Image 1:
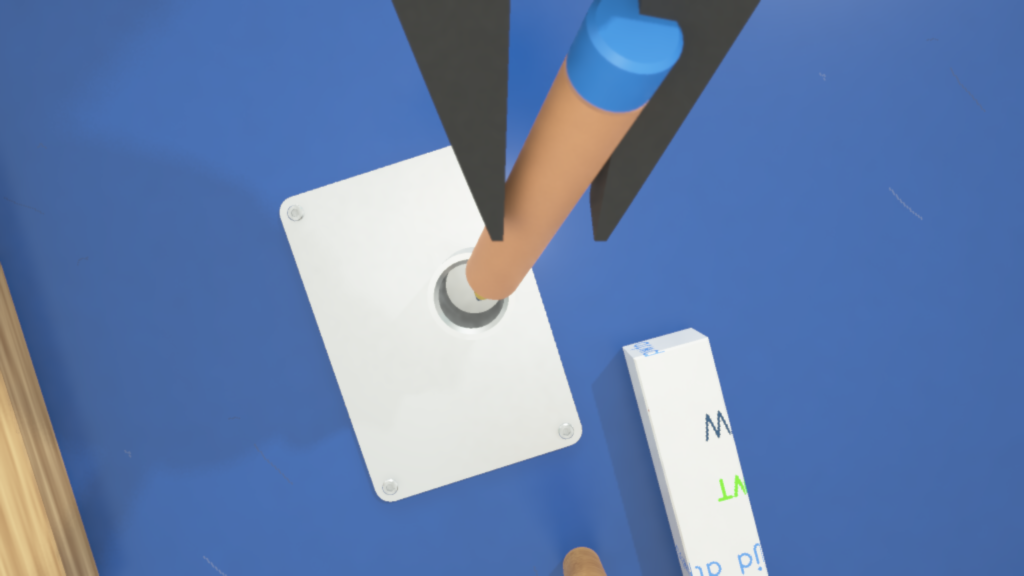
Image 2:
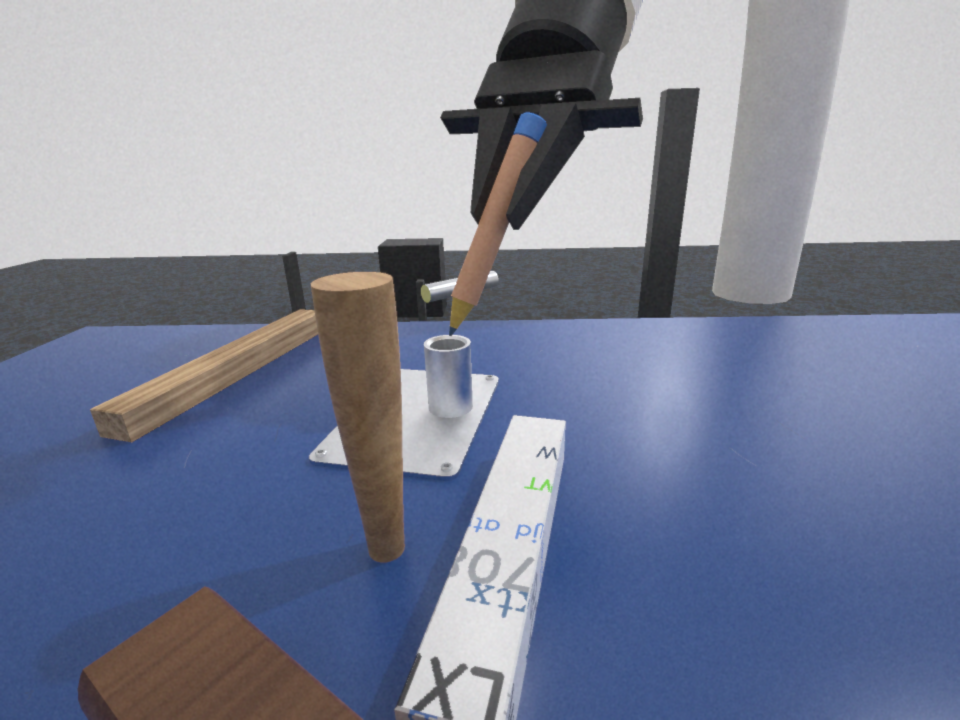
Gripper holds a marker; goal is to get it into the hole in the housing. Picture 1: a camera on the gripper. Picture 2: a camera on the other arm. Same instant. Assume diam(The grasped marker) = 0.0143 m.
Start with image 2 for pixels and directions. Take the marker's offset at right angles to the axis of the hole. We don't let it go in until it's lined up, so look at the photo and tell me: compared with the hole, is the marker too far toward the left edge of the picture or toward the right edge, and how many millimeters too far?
Toward the right edge, 1.7 mm

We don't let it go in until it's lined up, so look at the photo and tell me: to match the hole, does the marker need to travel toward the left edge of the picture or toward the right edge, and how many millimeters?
Toward the left edge, 1.7 mm

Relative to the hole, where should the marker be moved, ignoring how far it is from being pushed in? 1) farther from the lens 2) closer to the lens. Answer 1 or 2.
1

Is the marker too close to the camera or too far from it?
Too close

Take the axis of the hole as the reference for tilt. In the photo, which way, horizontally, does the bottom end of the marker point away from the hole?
Left

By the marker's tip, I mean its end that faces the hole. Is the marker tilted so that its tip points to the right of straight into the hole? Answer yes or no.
no

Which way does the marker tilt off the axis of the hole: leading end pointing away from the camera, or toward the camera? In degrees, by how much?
toward, 14.5°

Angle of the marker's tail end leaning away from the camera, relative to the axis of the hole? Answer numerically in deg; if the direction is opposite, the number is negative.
14.5
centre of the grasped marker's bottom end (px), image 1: (478, 298)
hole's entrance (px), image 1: (471, 296)
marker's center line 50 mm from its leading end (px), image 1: (522, 223)
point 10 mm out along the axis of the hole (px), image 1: (470, 300)
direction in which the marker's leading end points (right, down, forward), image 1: [-0.23, 0.34, 0.91]
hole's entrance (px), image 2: (447, 342)
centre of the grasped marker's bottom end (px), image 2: (450, 336)
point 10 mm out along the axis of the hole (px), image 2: (446, 324)
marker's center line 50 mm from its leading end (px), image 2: (485, 245)
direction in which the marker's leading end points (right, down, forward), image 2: [-0.37, 0.92, 0.11]
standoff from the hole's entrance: 0.42 cm
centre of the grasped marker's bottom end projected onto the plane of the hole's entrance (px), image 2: (450, 343)
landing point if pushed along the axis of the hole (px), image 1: (478, 296)

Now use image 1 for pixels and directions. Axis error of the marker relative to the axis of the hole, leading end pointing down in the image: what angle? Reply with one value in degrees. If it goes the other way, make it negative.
24.9

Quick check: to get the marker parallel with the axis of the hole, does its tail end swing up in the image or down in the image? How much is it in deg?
down, 24.9°
